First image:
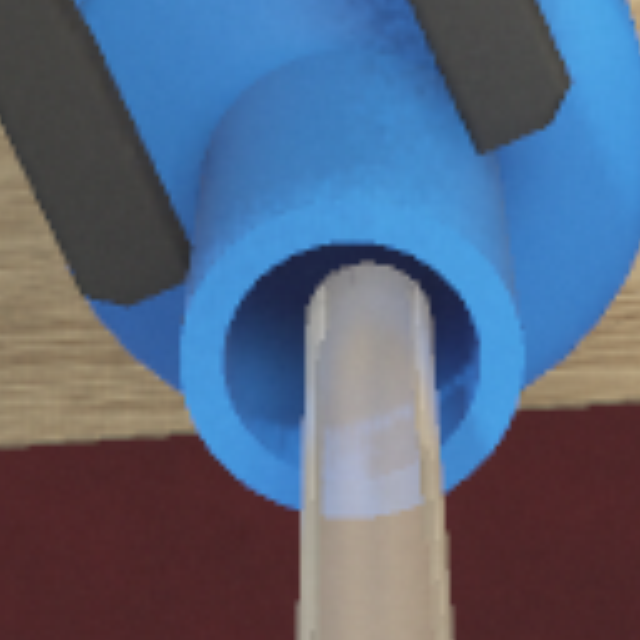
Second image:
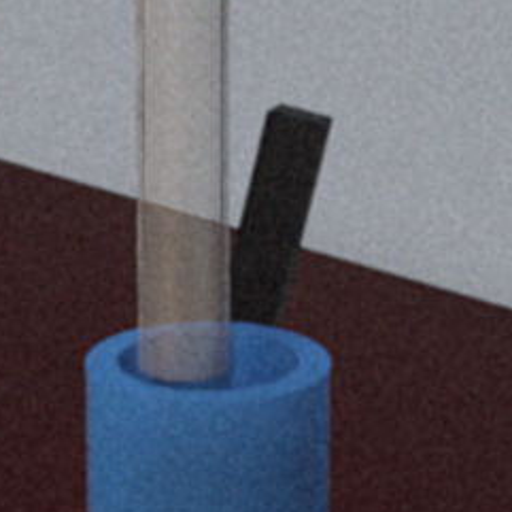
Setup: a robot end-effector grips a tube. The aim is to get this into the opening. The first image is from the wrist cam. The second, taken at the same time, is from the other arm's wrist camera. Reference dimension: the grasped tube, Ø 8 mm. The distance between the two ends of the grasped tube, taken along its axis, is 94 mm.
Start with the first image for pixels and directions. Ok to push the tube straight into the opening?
Yes. It's lined up and straight, so guide it straight in.
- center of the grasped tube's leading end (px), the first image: [368, 321]
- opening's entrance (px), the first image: [352, 362]
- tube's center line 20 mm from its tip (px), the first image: [371, 456]
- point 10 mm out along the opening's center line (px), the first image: [352, 428]
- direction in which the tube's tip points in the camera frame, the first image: [-0.02, -0.32, 0.95]
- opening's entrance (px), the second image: [208, 358]
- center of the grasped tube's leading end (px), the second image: [183, 365]
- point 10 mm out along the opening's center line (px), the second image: [208, 251]
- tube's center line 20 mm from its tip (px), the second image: [183, 144]
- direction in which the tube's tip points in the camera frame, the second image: [0.00, 0.99, 0.16]
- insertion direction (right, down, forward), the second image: [0.00, 0.99, 0.16]
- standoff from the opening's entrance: 0 mm
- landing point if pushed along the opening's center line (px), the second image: [183, 366]
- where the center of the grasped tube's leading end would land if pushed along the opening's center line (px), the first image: [368, 320]
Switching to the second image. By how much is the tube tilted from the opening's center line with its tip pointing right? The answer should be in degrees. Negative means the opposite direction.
0
